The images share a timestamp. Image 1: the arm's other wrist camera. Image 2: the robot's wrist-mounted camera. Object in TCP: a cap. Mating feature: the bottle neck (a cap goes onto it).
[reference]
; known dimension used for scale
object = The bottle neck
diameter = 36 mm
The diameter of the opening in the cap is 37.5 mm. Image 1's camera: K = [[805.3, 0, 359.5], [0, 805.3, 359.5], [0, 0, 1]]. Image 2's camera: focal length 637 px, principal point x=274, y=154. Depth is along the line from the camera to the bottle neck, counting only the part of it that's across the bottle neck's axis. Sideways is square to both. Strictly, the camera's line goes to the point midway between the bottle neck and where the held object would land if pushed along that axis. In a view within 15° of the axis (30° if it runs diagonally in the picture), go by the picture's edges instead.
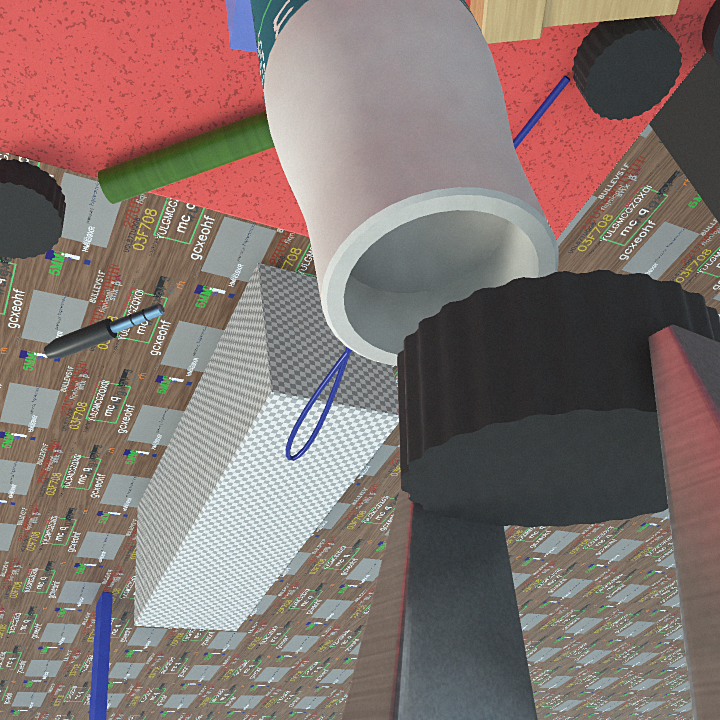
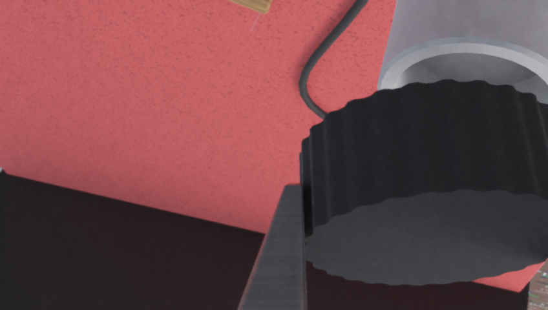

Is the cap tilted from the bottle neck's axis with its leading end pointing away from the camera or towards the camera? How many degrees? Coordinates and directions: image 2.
towards, 3 degrees

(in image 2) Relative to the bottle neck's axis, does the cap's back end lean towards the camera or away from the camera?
away

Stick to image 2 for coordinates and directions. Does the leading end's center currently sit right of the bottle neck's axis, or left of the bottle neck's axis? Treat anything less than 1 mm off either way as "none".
left

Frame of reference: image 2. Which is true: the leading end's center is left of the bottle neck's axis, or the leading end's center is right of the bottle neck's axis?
left

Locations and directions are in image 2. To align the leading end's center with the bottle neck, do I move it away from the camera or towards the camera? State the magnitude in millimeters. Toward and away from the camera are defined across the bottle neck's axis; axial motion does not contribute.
away, 9.4 mm

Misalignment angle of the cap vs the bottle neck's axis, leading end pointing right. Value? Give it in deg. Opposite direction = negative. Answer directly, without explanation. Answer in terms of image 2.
-16

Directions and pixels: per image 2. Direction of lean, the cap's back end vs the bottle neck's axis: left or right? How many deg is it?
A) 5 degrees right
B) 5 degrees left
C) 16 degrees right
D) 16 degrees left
C
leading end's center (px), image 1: x=553, y=358
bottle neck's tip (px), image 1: x=441, y=290
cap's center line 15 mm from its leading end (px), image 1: x=567, y=464
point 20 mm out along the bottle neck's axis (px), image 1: x=474, y=393
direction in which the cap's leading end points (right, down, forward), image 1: [0.00, -0.88, 0.47]
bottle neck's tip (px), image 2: x=470, y=103
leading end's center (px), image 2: x=424, y=151
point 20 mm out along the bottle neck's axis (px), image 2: x=456, y=195
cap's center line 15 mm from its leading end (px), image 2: x=435, y=235
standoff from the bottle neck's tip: 17.7 mm
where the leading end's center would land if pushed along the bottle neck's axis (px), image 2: x=440, y=68
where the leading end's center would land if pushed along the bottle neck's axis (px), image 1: x=516, y=270
